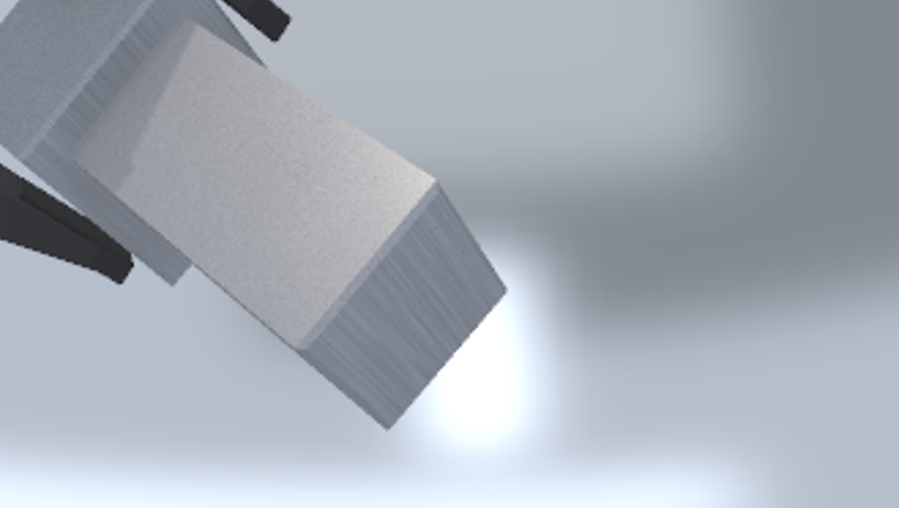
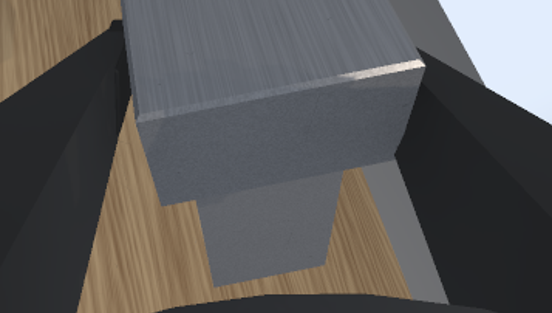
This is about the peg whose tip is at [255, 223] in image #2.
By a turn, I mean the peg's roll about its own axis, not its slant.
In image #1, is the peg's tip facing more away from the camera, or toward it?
Toward
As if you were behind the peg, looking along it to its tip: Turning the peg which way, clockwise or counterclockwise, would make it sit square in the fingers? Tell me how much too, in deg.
Clockwise, 12.7 deg
